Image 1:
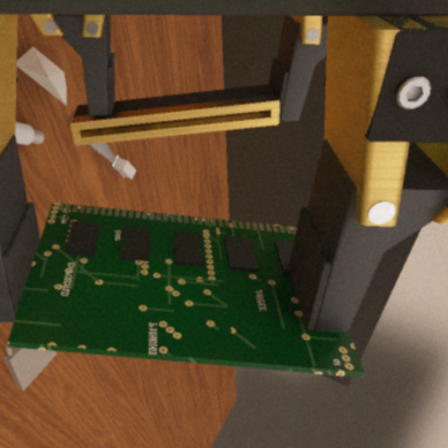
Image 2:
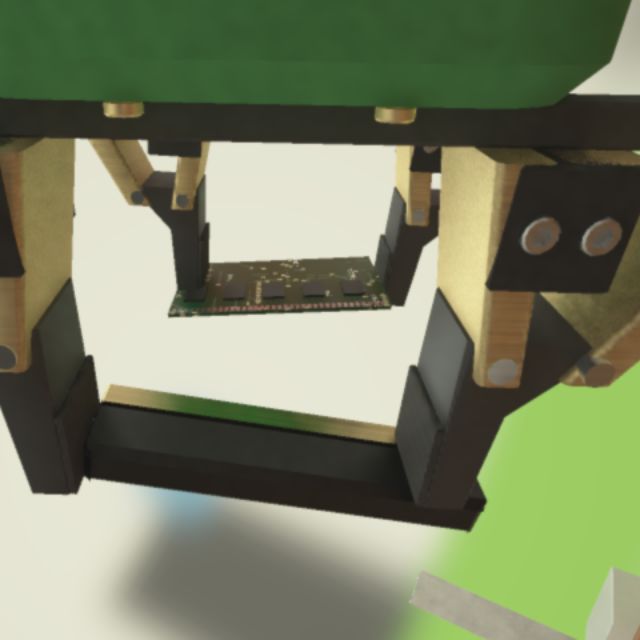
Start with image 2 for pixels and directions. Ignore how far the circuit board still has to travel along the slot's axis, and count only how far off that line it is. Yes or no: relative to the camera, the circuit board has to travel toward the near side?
Yes
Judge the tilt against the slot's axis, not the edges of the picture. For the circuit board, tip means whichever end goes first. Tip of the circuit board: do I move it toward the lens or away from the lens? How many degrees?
Away from the lens, 3°
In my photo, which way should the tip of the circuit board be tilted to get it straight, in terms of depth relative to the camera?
Away from the camera
